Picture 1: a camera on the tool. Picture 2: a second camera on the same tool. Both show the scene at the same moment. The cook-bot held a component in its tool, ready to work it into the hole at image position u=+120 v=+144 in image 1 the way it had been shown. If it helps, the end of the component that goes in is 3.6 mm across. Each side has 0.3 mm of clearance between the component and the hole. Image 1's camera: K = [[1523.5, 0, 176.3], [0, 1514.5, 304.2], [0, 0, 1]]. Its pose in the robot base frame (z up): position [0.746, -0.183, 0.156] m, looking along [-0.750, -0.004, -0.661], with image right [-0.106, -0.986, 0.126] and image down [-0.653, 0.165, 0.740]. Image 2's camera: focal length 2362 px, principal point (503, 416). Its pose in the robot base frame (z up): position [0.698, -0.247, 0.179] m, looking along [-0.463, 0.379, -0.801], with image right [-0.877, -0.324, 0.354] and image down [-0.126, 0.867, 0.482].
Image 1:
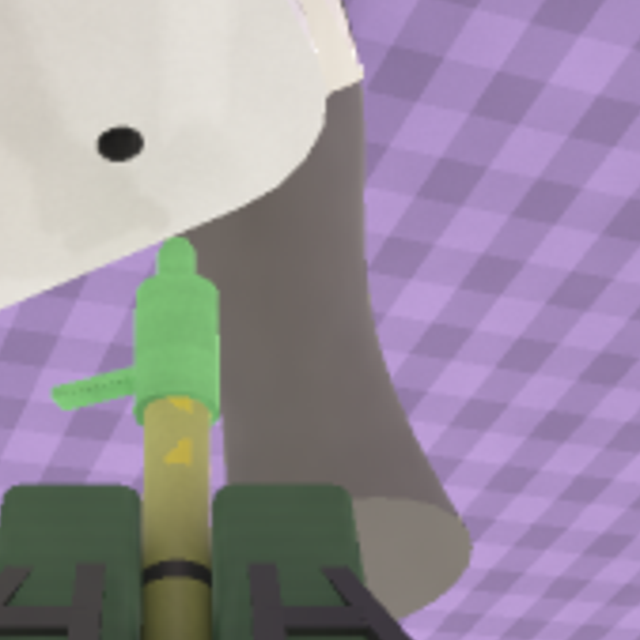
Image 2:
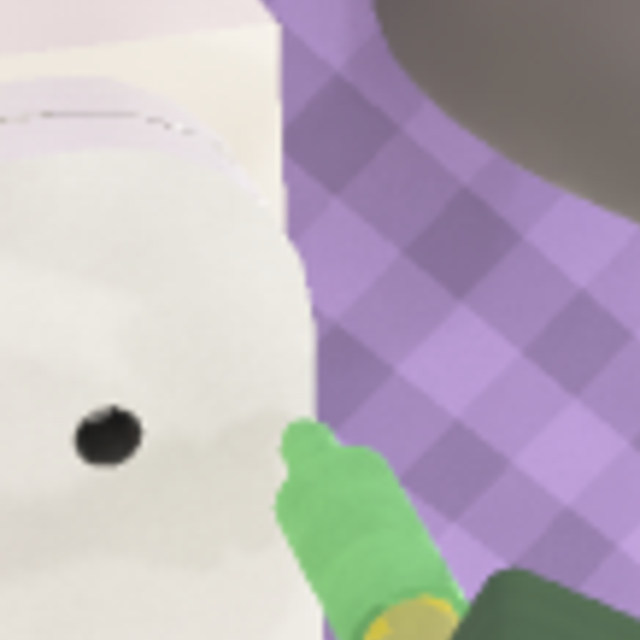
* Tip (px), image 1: (176, 243)
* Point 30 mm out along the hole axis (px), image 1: (158, 395)
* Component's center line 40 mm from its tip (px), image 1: (176, 631)
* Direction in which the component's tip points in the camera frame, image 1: [0.00, -0.82, 0.58]
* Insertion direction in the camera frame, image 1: [-0.13, -0.74, 0.66]
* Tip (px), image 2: (300, 432)
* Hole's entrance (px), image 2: (108, 437)
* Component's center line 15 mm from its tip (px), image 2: (383, 586)
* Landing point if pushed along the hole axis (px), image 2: (285, 408)
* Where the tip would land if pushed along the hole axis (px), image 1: (172, 220)

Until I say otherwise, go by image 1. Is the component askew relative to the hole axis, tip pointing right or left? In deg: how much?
Right, 8°

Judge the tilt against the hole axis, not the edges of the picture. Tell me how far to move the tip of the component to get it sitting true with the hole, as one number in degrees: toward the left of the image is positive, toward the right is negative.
8°

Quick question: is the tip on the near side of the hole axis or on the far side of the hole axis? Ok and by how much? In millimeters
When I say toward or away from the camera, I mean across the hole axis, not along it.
Far side, 11.1 mm

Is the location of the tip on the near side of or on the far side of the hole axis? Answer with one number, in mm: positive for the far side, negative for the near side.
11.1

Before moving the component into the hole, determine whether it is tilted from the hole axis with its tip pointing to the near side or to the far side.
Near side

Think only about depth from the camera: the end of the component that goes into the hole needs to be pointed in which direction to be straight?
Away from the camera
